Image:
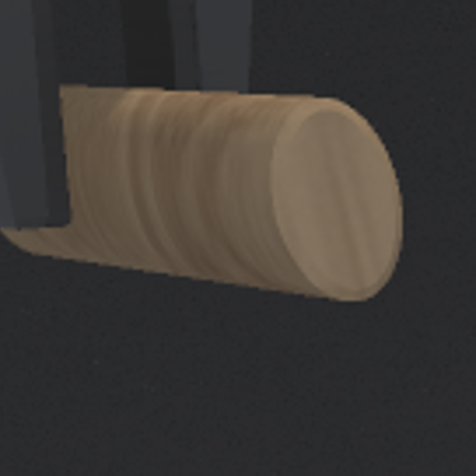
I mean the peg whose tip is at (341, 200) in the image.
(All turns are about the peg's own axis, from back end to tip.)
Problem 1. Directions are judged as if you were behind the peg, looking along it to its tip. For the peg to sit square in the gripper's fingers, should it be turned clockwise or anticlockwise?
Anticlockwise
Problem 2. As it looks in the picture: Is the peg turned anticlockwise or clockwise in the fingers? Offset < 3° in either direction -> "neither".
Anticlockwise
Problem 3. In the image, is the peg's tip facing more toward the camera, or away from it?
Toward
